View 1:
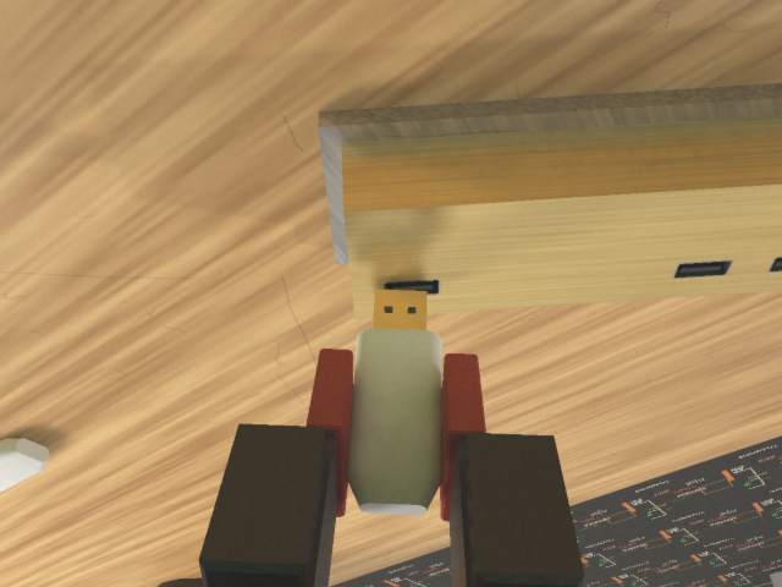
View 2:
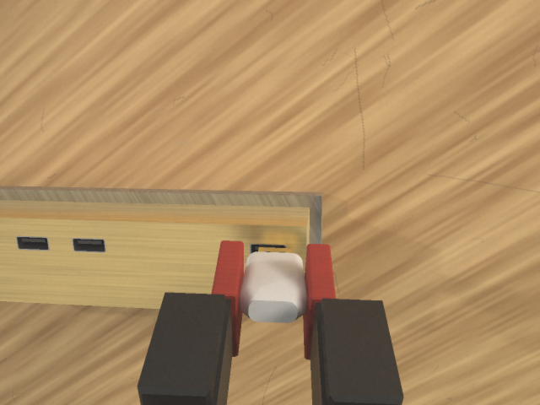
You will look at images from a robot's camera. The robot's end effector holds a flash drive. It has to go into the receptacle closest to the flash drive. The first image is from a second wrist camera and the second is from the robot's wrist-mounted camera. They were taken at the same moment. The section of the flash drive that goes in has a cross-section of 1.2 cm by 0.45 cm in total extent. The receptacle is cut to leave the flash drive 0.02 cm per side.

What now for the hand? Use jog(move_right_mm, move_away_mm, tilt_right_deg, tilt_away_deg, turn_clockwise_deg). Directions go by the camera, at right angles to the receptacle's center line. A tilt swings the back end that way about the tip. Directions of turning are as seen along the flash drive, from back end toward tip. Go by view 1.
jog(2.8, 0.2, 6, -5, -2)
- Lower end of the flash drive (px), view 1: [400, 294]
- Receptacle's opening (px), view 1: [412, 288]
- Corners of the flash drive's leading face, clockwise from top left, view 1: [374, 288], [427, 290], [426, 301], [375, 299]
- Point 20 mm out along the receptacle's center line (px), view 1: [419, 358]
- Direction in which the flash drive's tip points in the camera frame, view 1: [0.04, -0.82, 0.57]
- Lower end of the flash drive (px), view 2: [274, 253]
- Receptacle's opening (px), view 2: [267, 251]
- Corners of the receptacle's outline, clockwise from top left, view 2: [250, 244], [284, 245], [284, 258], [251, 257]
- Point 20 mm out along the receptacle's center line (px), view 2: [260, 274]
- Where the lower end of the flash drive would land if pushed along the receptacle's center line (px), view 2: [275, 251]
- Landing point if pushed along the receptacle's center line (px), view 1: [400, 289]
